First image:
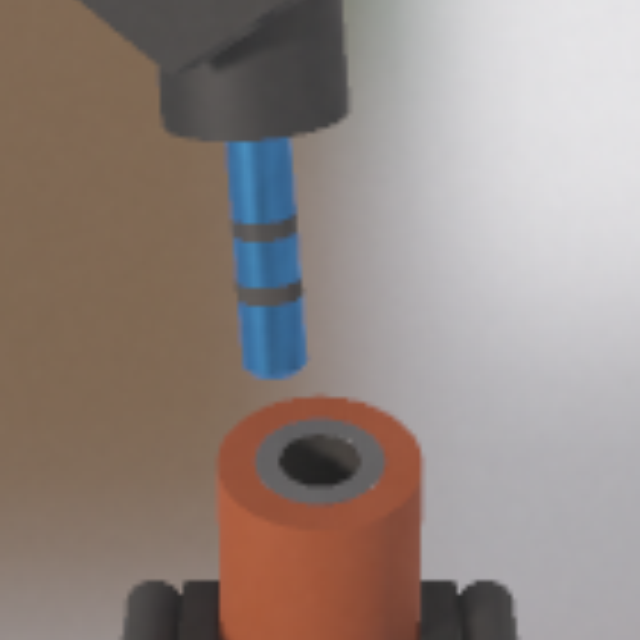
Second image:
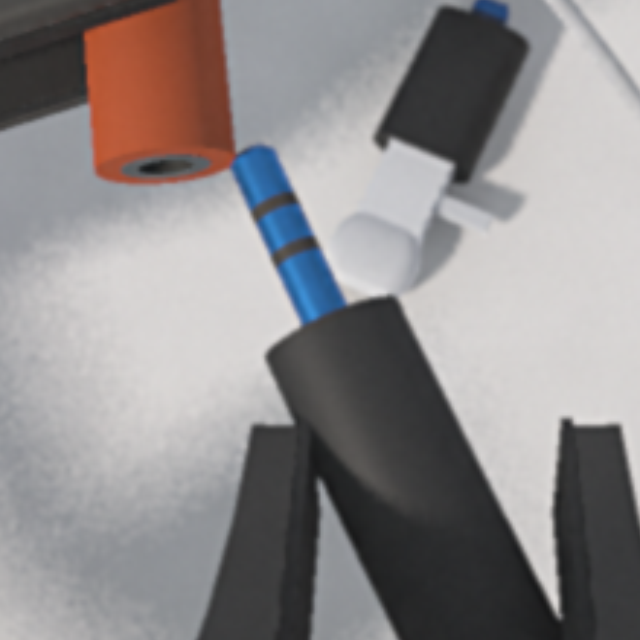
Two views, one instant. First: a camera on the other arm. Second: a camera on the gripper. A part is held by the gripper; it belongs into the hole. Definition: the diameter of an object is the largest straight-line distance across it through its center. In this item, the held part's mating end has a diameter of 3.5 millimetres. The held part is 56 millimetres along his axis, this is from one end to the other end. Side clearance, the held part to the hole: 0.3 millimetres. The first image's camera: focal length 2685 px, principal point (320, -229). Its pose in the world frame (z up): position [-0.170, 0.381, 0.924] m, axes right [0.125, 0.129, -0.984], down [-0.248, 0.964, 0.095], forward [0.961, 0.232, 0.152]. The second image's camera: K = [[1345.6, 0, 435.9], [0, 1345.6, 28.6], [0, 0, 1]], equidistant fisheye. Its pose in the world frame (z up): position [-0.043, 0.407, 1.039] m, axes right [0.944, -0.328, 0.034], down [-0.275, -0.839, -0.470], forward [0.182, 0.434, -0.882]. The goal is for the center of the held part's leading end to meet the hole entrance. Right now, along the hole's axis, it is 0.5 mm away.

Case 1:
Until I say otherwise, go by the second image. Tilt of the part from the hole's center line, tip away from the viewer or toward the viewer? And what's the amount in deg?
Away, 8 degrees
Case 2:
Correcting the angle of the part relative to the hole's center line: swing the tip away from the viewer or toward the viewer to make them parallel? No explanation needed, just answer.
Toward
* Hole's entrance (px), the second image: (165, 166)
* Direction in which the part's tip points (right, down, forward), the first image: [0.07, 0.99, 0.12]
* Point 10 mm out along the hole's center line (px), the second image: (179, 301)
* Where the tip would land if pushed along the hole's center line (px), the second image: (249, 146)
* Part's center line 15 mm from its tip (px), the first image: (254, 98)
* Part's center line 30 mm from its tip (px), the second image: (435, 542)
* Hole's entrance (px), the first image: (319, 461)
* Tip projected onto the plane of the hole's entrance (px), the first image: (276, 379)
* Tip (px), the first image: (276, 371)
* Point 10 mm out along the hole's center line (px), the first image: (319, 300)
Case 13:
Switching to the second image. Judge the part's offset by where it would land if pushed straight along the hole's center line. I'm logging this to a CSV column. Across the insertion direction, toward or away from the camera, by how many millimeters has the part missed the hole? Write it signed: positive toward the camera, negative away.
3.5
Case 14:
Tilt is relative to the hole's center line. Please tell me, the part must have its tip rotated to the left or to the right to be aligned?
To the right.
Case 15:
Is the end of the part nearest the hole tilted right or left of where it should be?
left
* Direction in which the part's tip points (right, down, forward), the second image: [-0.44, -0.82, 0.37]
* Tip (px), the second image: (249, 153)
